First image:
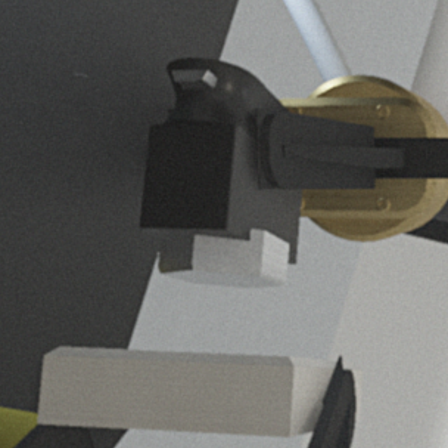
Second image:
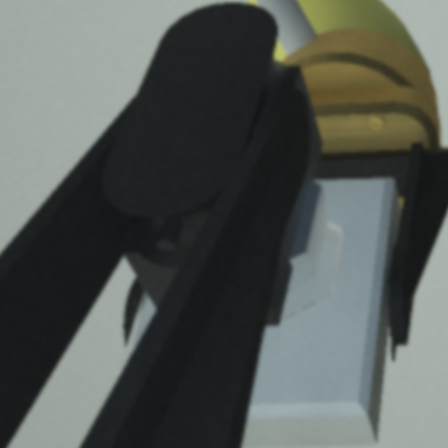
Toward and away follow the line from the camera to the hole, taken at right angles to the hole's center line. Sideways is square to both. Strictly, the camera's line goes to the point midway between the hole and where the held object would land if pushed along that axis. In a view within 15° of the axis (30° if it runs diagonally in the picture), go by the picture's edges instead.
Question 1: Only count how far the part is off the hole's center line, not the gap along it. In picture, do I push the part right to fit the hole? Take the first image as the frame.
No
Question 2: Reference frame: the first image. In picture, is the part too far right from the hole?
Yes
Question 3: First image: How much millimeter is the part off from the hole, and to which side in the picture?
1 mm to the right
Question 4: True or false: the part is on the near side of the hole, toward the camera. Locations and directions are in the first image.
False
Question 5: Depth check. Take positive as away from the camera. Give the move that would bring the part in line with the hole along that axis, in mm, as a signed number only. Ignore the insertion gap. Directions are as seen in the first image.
-9
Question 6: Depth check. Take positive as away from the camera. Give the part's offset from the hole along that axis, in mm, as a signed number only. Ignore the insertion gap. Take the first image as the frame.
+9
